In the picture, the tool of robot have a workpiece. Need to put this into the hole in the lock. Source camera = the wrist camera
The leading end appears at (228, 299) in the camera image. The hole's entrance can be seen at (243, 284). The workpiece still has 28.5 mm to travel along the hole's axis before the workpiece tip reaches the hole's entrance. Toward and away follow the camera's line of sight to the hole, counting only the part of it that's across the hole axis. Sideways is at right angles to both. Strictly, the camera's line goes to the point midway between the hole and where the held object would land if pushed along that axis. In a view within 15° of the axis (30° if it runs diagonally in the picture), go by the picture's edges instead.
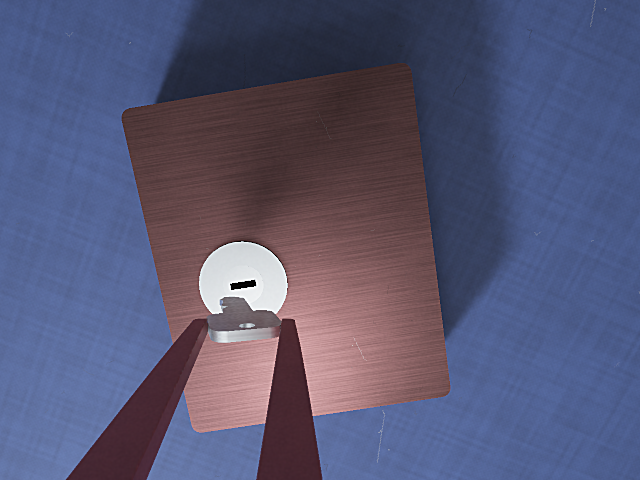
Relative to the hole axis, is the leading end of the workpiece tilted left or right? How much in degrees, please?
Left, 13°
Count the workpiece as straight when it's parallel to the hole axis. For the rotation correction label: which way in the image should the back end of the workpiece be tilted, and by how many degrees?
Left, 13°
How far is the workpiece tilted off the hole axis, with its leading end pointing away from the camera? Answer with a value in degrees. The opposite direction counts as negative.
11
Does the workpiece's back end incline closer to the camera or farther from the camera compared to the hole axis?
Closer
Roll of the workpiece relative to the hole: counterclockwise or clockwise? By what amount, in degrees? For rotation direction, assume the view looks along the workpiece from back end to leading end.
Clockwise, 9°
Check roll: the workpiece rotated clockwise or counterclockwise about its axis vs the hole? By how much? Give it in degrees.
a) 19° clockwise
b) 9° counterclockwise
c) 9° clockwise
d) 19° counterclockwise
c
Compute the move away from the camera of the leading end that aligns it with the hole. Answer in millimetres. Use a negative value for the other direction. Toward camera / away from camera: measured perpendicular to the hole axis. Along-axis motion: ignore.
2.8
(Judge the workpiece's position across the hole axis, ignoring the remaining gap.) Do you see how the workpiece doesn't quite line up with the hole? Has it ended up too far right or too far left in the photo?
It's ended up too far left.
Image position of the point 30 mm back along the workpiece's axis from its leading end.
(243, 324)
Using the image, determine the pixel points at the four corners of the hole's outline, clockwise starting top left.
(229, 283), (255, 279), (256, 286), (231, 290)
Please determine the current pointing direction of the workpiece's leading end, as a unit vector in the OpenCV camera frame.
[-0.28, -0.13, 0.95]
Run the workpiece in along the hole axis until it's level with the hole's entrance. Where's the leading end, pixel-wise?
(241, 275)
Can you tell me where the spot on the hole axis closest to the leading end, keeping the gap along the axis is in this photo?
(231, 310)
